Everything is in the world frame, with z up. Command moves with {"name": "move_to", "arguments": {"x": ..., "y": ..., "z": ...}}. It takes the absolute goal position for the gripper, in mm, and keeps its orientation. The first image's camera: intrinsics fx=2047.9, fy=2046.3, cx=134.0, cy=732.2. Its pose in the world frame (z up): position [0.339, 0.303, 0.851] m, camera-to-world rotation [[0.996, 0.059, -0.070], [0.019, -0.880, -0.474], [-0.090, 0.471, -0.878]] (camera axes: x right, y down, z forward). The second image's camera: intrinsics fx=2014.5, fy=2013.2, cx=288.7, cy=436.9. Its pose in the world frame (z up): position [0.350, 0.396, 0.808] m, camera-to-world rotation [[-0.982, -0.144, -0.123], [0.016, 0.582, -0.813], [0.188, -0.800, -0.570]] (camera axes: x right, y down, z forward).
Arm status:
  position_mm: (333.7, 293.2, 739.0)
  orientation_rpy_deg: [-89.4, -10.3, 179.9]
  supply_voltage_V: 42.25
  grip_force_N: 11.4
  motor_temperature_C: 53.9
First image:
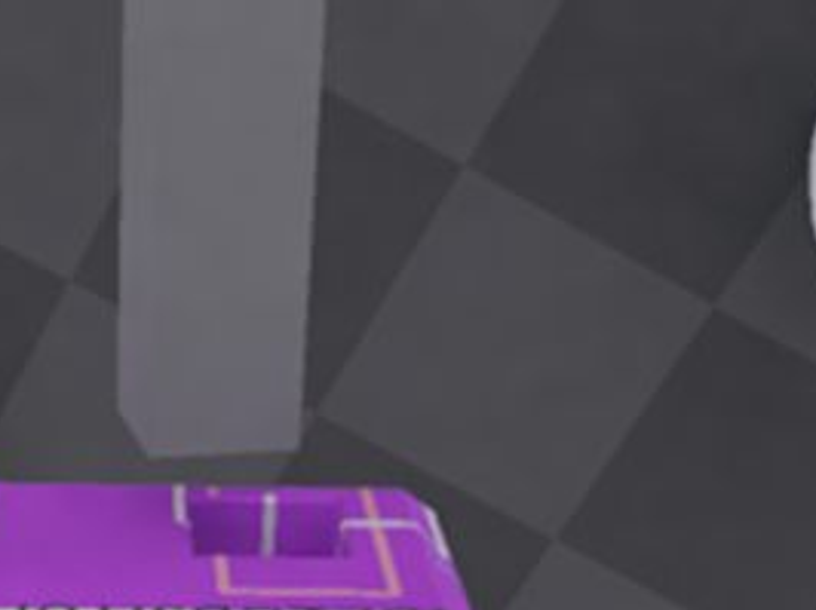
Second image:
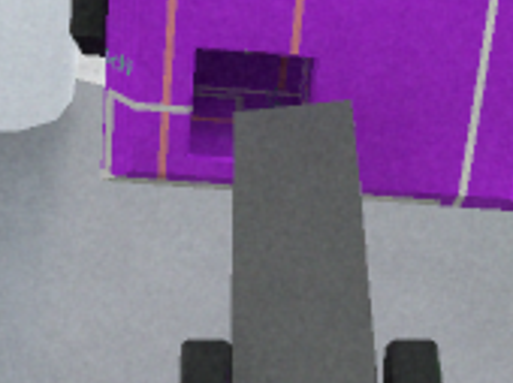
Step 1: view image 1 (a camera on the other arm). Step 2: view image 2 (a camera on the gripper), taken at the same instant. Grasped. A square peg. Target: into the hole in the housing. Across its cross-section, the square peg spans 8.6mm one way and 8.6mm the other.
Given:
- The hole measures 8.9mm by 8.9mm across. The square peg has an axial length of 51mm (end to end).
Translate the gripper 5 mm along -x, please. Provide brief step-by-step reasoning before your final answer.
Now at (333.7, 293.2, 739.0)
Move by (-5.0, 0.0, 0.0)
x: 333.7 - 5.0 = 328.7
y: 293.2 + 0.0 = 293.2
z: 739.0 + 0.0 = 739.0
Final answer: {"name": "move_to", "arguments": {"x": 328.7, "y": 293.2, "z": 739.0}}
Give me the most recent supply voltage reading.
42.25 V
